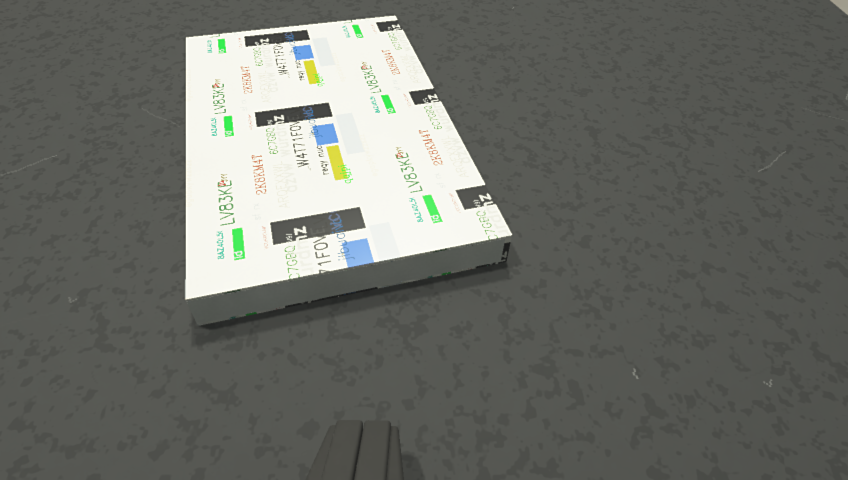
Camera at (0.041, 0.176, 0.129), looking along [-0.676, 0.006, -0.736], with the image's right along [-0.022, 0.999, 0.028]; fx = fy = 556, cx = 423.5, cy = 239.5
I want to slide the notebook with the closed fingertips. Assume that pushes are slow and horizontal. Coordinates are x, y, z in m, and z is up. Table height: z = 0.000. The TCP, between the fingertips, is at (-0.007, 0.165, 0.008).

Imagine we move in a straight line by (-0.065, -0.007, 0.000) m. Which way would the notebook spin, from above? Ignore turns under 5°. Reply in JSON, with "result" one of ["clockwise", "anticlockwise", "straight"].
{"result": "straight"}

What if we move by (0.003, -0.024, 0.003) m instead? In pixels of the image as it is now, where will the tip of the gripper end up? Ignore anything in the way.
(248, 455)
